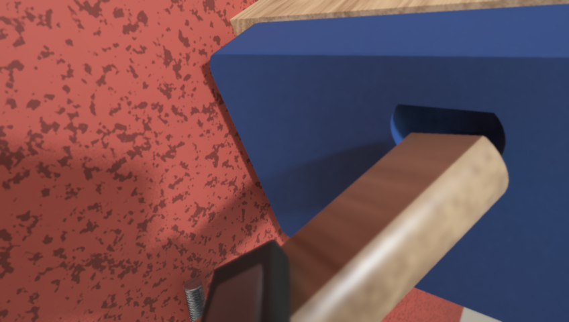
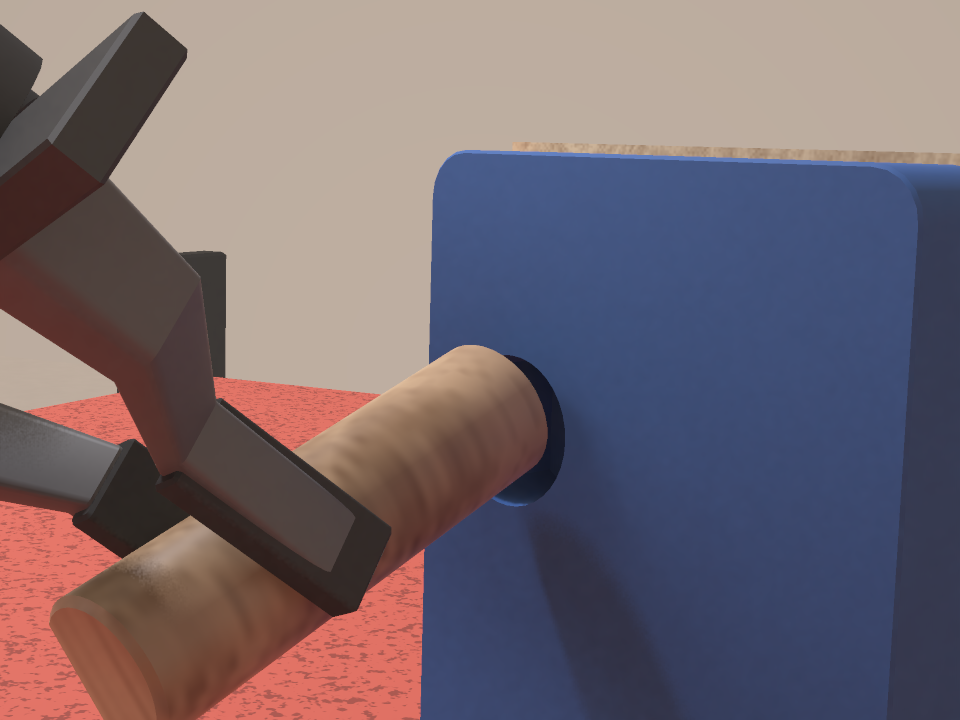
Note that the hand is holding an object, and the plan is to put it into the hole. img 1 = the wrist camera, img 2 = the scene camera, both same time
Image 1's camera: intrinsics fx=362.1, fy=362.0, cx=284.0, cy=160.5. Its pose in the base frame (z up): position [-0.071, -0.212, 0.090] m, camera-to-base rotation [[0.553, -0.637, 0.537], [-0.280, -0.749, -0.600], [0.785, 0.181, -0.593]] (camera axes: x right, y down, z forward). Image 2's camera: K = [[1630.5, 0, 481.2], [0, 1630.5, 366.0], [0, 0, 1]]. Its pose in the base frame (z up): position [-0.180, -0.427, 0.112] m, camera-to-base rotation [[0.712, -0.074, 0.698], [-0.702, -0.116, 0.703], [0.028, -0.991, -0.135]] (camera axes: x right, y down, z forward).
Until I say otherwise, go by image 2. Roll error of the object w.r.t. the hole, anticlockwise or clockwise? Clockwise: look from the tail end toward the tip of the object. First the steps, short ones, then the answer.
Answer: Across its tip, its midline runs from (464, 351) to (524, 462)
Matched to the hole, that would run from (481, 348) to (506, 463)
So it's rolled about 22° anticlockwise
=> anticlockwise

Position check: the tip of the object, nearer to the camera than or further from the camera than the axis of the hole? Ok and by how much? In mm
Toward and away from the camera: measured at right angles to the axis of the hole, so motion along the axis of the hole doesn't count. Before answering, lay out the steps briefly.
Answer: Image 2: tip at (494, 407), hole at (509, 430)
Image 1: tip at (457, 155), hole at (443, 135)
Let g be the gap along the axis, d the offset away from image 2's camera, and s the offset downward in image 2
s ≈ -3.7 mm
In image 2 it looks 1.6 mm out along the axis: 0.71 g + 0.71 d + 0.01 s = 1.6
In image 1 it looks 2.4 mm out along the axis: 0.66 g - 0.62 d + 0.43 s = 2.4
Solving: g = 4.2 mm, d = -1.9 mm
=> nearer, 1.9 mm

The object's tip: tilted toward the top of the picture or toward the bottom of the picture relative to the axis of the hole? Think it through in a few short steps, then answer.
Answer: Tip at (494, 407)
50 mm back along its center line: (246, 577)
If it were straight, that would be at (208, 444)
The difference has a component of 138.1 px toward the bottom of the picture
At about 8.08 px/mm, that's 138.1 / 8.08 = 17.1 mm
Its tail end leans asin(17.1 / 50) = 20° that way, so its tip points toward the top of the picture
=> up
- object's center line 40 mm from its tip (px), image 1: (305, 299)
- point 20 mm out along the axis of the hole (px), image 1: (406, 203)
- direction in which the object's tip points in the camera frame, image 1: [0.76, -0.60, 0.26]
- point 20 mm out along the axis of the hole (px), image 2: (408, 445)
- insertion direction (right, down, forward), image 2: [0.71, -0.07, 0.70]
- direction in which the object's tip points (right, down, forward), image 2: [0.62, -0.41, 0.67]
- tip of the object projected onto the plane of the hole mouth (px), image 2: (514, 404)
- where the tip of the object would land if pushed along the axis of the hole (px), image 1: (464, 142)
